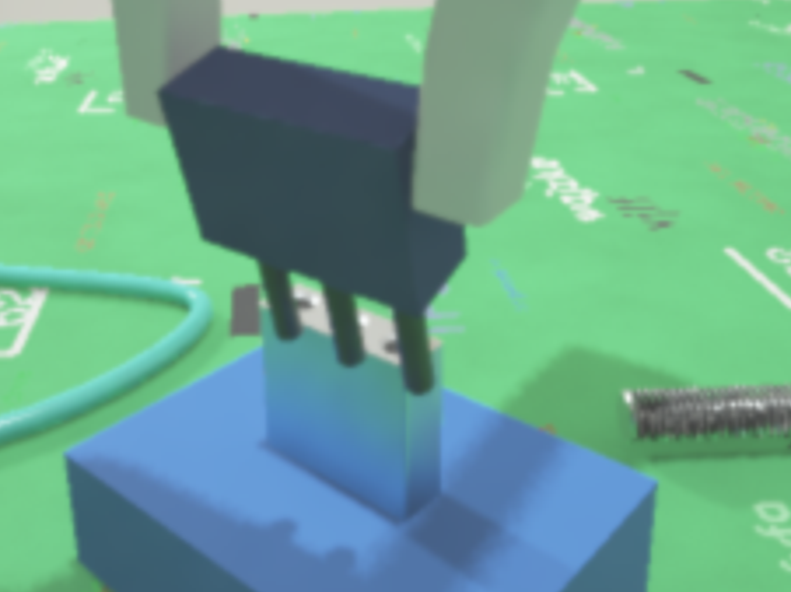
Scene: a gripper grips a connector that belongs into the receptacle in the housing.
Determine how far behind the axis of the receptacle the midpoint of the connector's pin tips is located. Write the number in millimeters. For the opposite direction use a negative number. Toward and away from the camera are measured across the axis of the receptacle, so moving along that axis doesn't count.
-21.9
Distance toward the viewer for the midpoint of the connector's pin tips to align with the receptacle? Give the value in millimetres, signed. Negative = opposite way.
-21.9
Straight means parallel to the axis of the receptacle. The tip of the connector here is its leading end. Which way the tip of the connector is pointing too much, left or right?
It points too much to the right.
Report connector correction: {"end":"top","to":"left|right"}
{"end":"top","to":"right"}
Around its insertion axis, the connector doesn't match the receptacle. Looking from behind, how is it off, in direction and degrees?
Counter-clockwise by 7°
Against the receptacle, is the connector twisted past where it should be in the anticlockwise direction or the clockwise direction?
anticlockwise
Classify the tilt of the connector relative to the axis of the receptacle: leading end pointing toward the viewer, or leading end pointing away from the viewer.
away
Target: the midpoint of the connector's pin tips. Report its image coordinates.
[351, 356]
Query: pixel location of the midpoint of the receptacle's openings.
[347, 321]
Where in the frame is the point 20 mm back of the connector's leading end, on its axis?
[330, 257]
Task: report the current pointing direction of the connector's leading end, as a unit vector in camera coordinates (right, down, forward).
[0.16, 0.82, 0.55]
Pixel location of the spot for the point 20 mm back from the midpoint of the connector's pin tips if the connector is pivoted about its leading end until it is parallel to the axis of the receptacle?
[348, 235]
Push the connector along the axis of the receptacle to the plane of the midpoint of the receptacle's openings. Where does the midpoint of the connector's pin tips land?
[352, 390]
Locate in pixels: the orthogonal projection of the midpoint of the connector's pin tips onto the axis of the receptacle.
[346, 291]
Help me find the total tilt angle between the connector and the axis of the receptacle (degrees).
18 degrees
